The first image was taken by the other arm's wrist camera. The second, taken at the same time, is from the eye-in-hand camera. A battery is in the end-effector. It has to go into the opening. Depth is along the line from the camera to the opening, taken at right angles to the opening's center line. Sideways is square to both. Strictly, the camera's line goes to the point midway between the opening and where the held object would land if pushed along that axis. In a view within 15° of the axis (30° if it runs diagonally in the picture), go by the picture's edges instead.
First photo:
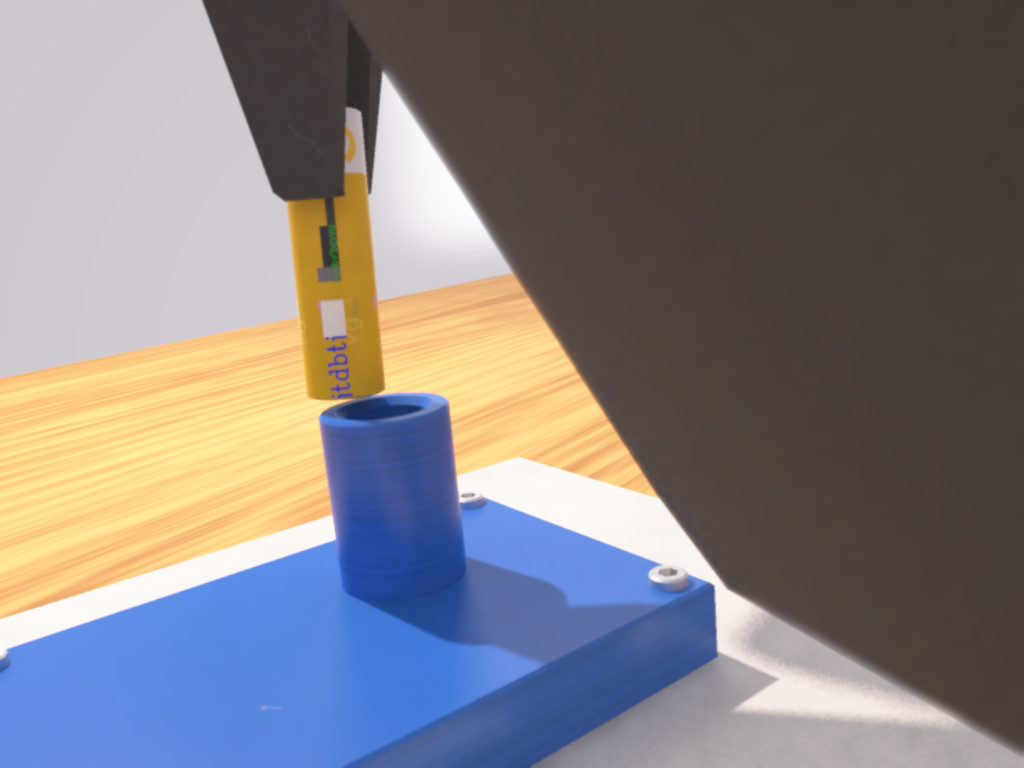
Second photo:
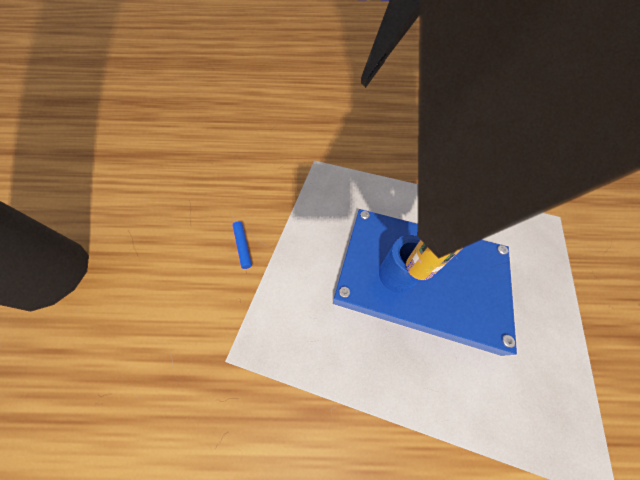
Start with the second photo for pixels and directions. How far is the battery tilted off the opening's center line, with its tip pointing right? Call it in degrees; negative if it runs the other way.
+2

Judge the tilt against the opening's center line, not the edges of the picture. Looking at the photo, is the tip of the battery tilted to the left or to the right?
To the right.
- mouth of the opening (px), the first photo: [384, 407]
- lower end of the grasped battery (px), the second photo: [420, 266]
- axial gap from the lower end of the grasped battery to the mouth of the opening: 2 mm
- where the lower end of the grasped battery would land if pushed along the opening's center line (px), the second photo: [418, 268]
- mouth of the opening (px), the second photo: [414, 253]
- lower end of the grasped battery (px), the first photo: [346, 394]
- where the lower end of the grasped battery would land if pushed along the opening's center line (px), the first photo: [348, 404]
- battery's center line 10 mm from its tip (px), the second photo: [427, 258]

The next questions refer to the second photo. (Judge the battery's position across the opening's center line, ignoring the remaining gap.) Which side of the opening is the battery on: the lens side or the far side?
the lens side

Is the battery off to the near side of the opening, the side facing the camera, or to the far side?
near
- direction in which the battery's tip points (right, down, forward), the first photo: [0.07, 0.98, 0.16]
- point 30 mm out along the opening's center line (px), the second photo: [439, 222]
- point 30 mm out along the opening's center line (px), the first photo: [363, 238]
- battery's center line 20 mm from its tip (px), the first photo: [336, 284]
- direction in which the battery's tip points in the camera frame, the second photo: [0.05, 0.47, 0.88]

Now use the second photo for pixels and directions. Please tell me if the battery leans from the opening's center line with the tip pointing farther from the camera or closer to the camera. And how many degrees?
3 deg farther
